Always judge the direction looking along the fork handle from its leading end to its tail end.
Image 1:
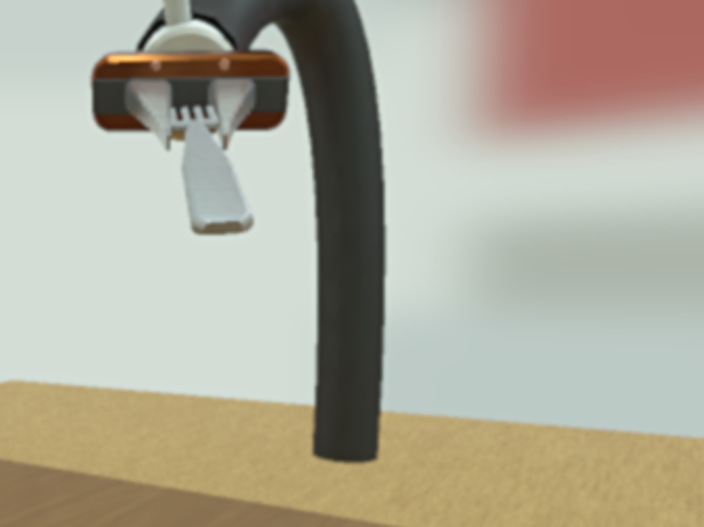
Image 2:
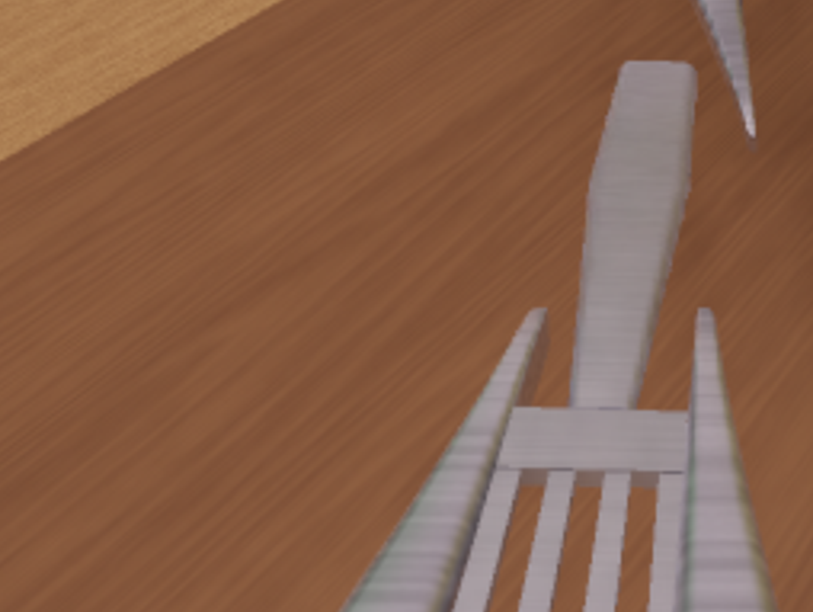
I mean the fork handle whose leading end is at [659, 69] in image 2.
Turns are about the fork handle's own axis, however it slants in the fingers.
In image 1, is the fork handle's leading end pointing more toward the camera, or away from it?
toward
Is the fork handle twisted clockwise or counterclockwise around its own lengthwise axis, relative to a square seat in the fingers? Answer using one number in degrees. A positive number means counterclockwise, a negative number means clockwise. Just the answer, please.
3
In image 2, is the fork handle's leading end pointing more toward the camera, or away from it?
away
